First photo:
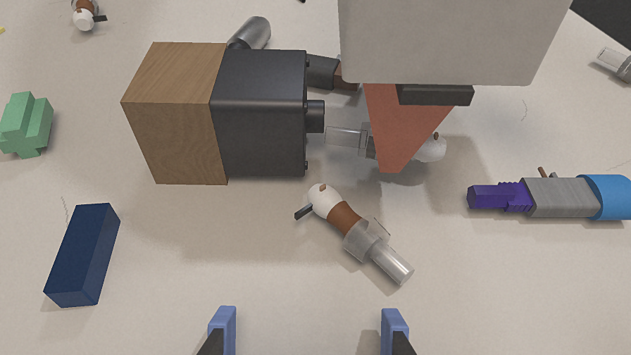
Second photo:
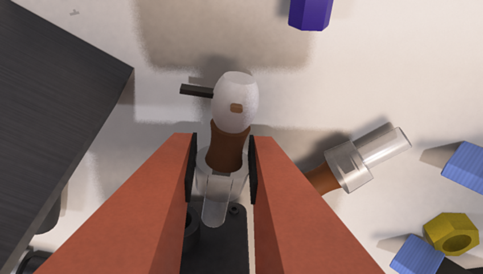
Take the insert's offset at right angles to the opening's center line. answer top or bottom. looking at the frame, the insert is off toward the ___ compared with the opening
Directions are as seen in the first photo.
bottom
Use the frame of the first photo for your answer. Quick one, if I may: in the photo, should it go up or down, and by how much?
Up, 9 mm
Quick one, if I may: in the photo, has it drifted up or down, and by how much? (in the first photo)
Down, 9 mm
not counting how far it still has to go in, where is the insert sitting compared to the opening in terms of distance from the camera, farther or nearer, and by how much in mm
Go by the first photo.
nearer, 9 mm
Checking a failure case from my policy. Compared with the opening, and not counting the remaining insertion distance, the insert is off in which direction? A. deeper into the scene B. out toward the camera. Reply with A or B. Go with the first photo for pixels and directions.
B
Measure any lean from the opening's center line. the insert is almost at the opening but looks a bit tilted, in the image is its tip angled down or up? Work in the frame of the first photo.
its tip is angled up.
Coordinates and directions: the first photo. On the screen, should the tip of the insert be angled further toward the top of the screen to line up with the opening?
No
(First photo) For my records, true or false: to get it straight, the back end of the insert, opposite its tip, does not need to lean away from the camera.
False
